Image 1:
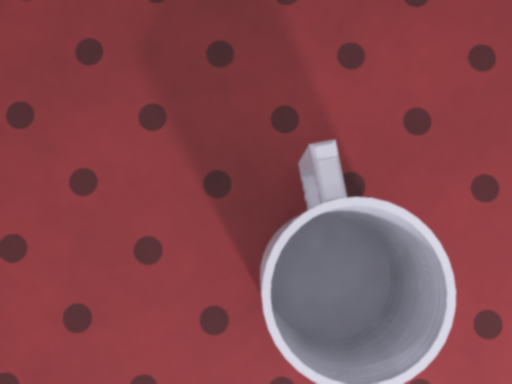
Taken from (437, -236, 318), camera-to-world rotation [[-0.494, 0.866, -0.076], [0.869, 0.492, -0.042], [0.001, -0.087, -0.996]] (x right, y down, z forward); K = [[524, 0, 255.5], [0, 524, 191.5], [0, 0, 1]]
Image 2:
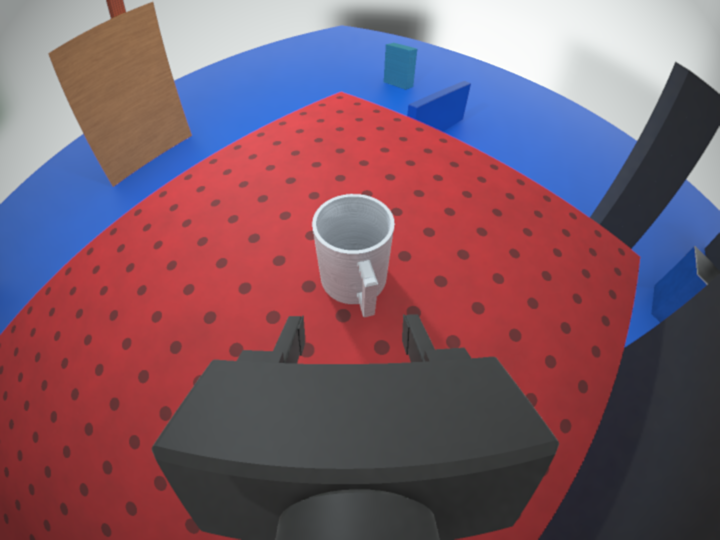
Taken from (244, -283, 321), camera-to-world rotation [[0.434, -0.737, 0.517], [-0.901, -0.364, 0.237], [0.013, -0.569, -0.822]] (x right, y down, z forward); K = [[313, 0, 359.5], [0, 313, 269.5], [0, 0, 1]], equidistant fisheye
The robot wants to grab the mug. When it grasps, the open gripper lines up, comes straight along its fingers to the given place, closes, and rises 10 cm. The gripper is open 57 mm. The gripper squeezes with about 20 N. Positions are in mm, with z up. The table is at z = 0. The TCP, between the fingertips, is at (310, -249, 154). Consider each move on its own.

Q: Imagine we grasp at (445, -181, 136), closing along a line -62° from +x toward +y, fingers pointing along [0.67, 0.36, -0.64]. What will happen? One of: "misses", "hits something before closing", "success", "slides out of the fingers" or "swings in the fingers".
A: misses

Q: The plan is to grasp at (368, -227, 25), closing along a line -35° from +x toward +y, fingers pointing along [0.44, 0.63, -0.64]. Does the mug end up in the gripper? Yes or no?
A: No

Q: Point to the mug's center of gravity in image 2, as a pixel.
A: (354, 259)

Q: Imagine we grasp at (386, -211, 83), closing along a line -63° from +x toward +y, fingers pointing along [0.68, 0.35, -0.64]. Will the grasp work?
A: Yes

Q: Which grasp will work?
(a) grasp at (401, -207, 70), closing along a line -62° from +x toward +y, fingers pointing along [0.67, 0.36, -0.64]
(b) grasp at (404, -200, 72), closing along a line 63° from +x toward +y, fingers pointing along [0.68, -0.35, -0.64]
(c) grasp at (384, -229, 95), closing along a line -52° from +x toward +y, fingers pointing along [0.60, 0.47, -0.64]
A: (a)

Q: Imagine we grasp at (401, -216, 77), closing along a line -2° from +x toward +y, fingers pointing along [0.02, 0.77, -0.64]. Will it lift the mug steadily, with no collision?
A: No.

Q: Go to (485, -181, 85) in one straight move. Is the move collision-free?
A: No

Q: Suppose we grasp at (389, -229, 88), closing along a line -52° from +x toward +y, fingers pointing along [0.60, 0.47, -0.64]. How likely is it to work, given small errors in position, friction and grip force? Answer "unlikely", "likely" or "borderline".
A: borderline
